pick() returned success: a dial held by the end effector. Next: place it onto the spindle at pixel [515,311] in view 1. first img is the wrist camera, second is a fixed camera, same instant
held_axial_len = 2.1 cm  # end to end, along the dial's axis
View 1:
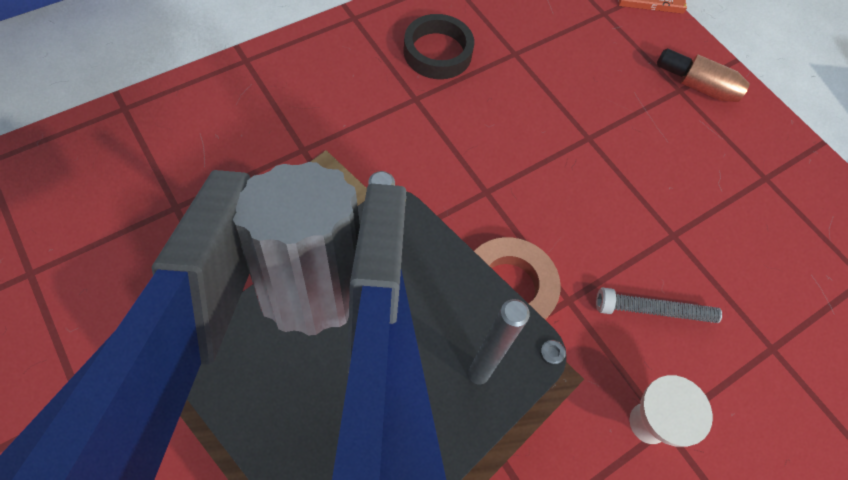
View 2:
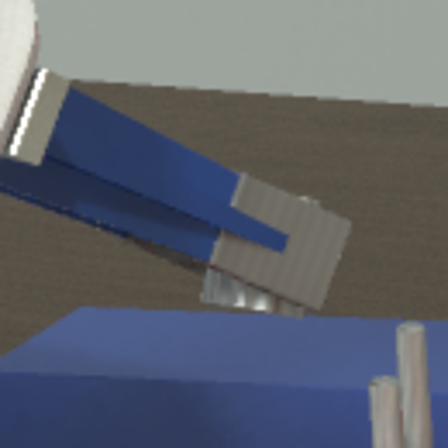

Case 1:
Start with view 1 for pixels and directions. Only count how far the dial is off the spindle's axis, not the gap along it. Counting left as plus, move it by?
-35.5 mm

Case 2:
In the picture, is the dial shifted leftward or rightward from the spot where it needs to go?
It's shifted leftward.

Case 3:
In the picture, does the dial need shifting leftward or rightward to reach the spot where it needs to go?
It needs shifting rightward.

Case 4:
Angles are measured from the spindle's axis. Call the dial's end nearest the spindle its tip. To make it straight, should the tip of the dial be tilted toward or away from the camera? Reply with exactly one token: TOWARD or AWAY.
AWAY

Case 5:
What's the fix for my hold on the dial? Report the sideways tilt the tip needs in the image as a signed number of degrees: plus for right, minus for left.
-8°

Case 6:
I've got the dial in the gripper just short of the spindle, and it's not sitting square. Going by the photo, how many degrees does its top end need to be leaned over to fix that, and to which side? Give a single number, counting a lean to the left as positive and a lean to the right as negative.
-8°

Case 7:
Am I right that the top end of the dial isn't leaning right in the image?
Yes
